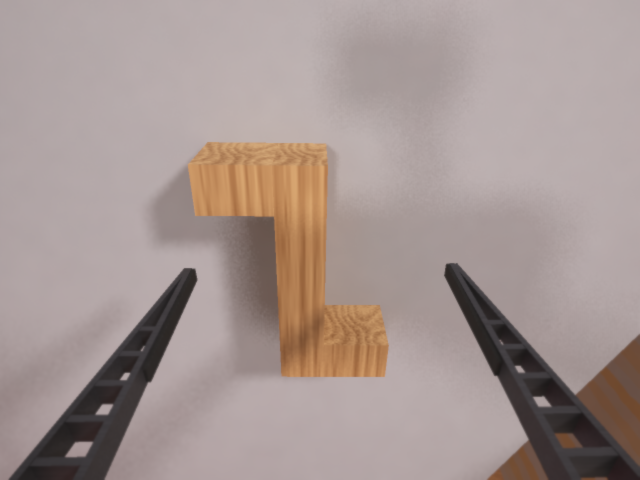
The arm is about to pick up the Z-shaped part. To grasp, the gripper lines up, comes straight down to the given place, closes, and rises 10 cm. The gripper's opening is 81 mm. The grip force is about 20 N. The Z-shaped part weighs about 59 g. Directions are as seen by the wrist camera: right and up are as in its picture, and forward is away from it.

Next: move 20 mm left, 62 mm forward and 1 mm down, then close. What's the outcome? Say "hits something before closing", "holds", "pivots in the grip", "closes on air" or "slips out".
holds
